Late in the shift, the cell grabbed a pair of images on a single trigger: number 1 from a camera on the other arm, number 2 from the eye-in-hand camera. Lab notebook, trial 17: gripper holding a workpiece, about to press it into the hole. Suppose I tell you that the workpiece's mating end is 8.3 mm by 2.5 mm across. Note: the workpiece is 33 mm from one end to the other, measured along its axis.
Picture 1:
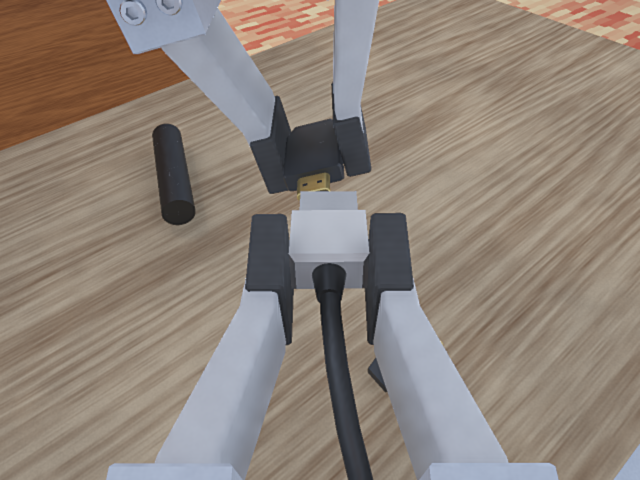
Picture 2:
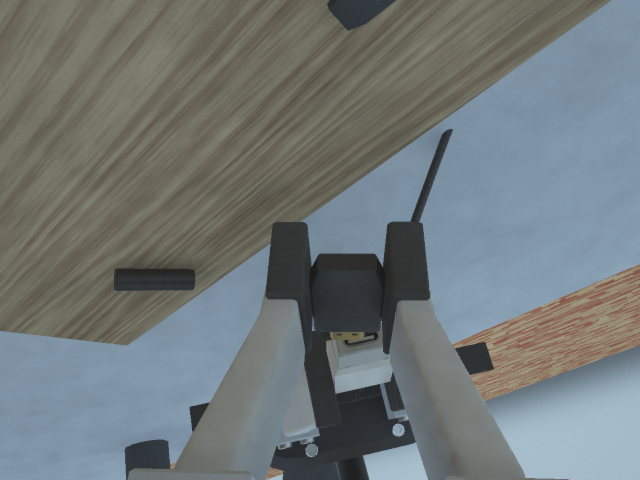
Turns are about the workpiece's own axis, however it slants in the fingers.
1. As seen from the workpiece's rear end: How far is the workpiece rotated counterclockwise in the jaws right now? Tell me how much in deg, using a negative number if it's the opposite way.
0.0
